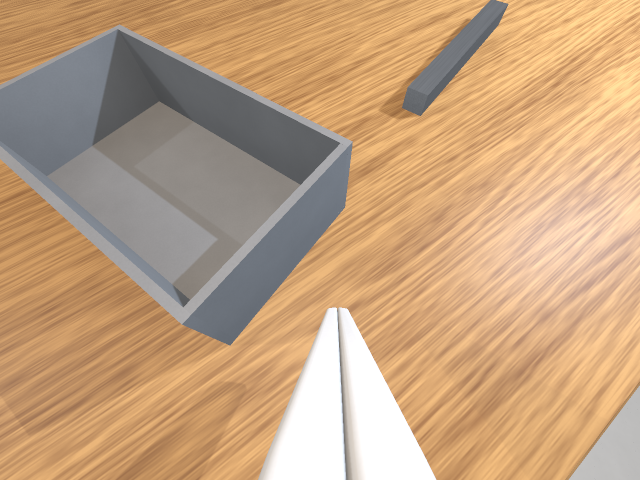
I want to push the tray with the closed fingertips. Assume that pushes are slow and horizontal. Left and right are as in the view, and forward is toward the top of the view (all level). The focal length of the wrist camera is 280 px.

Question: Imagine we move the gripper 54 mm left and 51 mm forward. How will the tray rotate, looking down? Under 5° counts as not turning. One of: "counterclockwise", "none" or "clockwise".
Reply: none

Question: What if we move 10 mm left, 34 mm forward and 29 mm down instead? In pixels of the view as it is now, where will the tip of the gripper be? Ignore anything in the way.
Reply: (314, 263)
